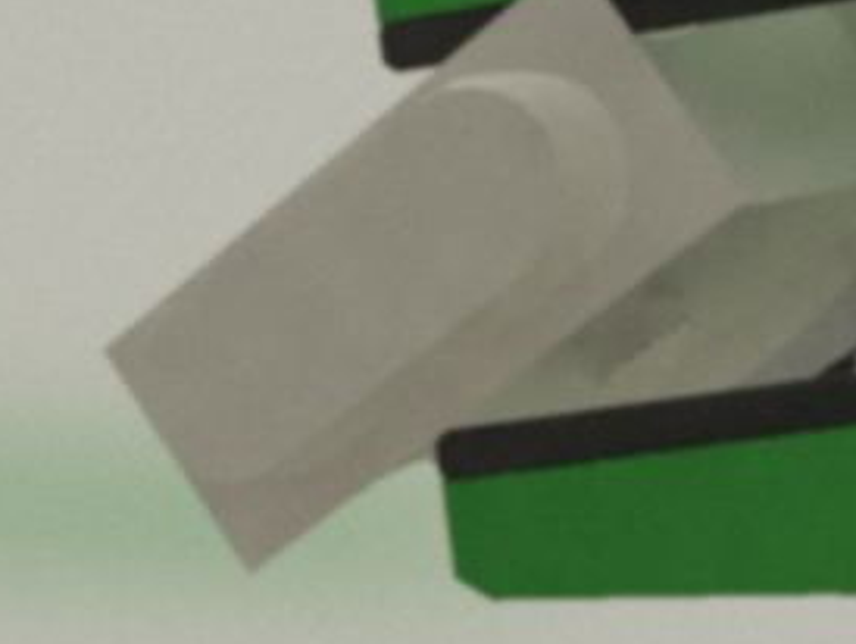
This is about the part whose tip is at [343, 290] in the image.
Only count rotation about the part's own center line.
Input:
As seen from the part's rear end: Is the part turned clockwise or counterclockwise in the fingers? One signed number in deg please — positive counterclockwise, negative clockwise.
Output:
-28.1
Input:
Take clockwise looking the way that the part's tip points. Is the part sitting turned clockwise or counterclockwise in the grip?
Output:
Clockwise
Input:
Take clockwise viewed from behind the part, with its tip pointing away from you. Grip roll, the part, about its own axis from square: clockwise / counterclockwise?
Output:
Clockwise
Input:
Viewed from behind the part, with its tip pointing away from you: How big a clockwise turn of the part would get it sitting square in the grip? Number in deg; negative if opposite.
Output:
-28.1
